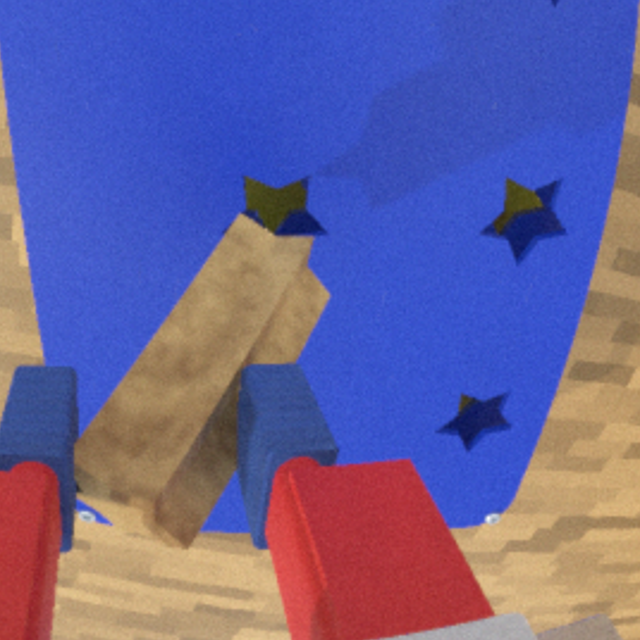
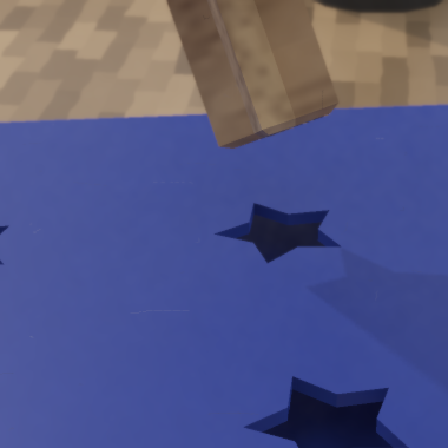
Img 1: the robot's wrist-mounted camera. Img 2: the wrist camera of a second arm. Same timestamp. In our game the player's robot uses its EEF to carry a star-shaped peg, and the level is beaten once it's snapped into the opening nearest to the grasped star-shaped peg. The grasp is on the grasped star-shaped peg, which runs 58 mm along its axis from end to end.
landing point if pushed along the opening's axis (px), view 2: (285, 228)
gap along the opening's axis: 20 mm
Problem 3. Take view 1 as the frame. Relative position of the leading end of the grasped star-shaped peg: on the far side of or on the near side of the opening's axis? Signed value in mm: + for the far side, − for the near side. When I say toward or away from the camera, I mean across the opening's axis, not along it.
-1
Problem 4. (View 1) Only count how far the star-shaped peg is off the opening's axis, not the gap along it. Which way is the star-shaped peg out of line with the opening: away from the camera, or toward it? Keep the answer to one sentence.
It is out of line toward the camera.
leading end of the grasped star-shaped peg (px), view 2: (286, 129)
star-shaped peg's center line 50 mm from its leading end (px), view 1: (143, 469)
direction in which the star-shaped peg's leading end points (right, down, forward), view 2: [0.34, 0.93, 0.13]
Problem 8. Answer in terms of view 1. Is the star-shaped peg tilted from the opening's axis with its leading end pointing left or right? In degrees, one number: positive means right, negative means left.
27
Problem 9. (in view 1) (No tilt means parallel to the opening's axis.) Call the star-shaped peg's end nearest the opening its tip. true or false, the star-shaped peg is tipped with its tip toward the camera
true
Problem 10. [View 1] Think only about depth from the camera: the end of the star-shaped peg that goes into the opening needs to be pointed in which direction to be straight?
Away from the camera
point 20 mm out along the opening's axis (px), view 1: (280, 261)
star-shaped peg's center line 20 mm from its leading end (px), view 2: (249, 22)
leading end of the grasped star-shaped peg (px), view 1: (277, 258)
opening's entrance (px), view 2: (281, 230)
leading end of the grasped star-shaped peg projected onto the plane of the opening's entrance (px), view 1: (273, 214)
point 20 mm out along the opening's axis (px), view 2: (282, 132)
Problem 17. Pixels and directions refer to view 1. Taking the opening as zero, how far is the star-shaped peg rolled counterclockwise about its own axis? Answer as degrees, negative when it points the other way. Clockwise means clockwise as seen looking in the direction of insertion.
-4
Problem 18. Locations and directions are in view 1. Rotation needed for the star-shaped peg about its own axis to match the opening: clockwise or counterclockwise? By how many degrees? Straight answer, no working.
counterclockwise, 4°
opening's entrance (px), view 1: (276, 218)
